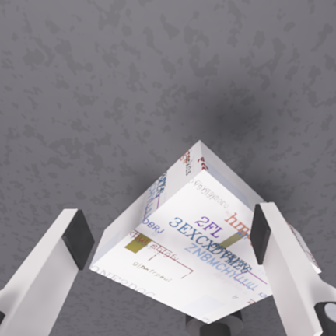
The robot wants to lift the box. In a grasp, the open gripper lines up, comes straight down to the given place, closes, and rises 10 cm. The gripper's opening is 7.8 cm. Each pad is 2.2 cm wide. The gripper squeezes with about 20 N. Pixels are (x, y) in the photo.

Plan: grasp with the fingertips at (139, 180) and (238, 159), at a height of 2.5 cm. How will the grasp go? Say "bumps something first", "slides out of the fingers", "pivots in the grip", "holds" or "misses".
slides out of the fingers
